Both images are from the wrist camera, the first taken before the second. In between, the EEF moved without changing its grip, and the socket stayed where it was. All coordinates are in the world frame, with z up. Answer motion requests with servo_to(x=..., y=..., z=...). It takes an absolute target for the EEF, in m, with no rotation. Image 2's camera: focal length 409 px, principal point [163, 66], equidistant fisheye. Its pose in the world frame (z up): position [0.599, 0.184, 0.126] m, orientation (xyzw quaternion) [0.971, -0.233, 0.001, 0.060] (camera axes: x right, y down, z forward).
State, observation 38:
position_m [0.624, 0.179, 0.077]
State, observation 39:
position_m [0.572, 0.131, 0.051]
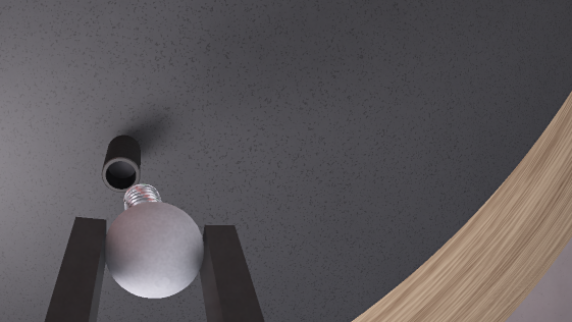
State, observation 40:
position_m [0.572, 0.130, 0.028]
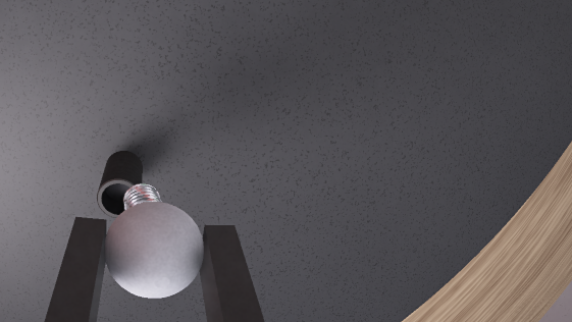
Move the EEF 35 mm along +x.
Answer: servo_to(x=0.607, y=0.130, z=0.028)
